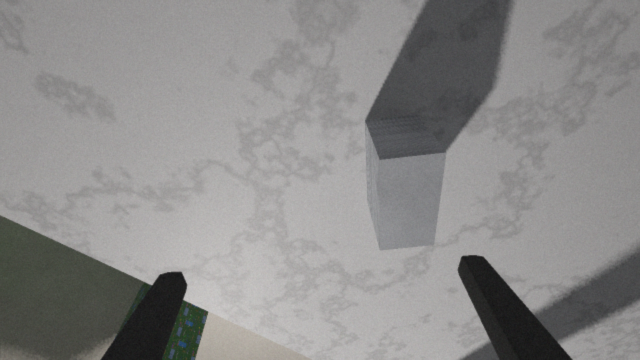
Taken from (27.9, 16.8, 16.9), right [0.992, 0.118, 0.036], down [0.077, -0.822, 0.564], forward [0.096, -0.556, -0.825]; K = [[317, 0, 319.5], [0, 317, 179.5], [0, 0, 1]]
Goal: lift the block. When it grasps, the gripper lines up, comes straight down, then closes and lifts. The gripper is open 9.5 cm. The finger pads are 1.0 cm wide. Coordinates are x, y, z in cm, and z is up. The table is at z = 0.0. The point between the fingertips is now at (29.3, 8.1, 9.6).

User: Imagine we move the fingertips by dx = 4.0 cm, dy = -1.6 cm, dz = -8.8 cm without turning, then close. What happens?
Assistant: It's held firmly, and lifts cleanly.

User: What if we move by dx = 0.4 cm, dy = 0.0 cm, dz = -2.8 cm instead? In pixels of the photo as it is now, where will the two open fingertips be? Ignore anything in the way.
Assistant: (216, 223) and (441, 211)

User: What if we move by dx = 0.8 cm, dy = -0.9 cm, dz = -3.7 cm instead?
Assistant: (231, 227) and (437, 215)

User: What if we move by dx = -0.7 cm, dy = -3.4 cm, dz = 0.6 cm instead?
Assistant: (172, 346) and (417, 332)

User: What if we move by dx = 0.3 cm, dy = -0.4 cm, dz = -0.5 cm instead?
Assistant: (198, 275) and (458, 260)

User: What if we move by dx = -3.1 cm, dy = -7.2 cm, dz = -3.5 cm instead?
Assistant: (161, 307) and (333, 298)

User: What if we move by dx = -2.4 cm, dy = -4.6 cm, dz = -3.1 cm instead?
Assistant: (164, 284) and (355, 274)

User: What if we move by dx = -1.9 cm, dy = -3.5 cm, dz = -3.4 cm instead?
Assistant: (175, 265) and (369, 254)

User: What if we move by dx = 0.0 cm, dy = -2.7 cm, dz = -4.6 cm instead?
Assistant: (219, 238) and (404, 228)
